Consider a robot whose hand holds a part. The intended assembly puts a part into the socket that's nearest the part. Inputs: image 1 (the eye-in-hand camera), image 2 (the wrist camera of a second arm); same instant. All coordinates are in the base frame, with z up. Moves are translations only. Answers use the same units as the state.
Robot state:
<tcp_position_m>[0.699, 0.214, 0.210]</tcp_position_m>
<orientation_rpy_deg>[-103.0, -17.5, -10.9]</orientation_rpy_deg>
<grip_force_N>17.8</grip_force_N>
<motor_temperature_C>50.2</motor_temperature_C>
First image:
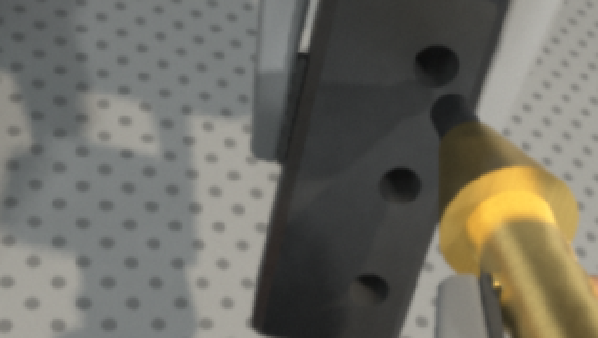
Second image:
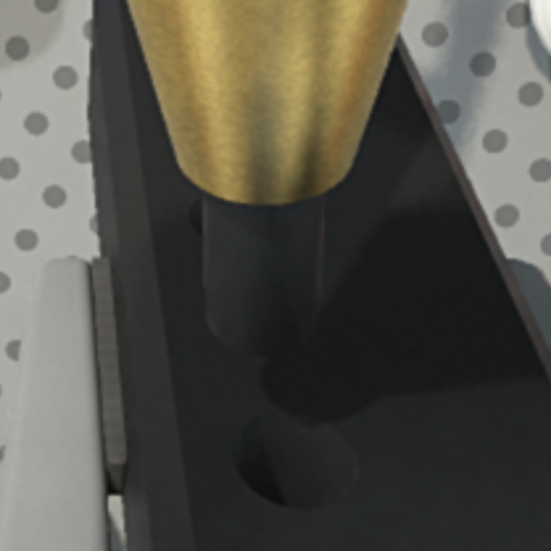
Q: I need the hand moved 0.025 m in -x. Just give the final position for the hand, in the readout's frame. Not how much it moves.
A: [0.674, 0.214, 0.210]
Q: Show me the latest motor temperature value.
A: 50.2 C
